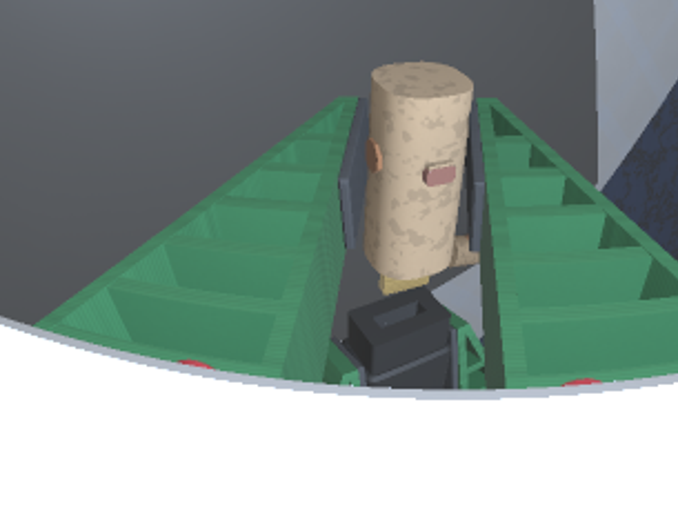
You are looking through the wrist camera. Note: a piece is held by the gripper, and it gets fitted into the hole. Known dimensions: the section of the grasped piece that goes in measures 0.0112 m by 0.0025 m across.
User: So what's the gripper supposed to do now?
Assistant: Roll the piece 7 degrees counterclockwise, as seen from its tail end. Shift the piece 0.0022 m away from the camera. Then guide it straight in.

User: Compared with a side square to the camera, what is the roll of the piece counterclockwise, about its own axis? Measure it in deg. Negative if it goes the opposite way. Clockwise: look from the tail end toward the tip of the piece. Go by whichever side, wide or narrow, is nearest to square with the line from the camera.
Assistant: 29

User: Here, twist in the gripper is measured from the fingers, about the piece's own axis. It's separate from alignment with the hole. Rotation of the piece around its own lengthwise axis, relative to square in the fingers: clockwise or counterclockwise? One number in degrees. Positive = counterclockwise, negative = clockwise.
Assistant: 29
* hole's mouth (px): x=399, y=314
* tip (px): x=404, y=286
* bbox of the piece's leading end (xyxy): [380, 277, 427, 295]
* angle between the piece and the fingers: 96 degrees
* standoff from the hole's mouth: 0.0119 m
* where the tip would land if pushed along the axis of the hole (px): x=400, y=320
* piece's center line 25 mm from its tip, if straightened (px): x=412, y=198
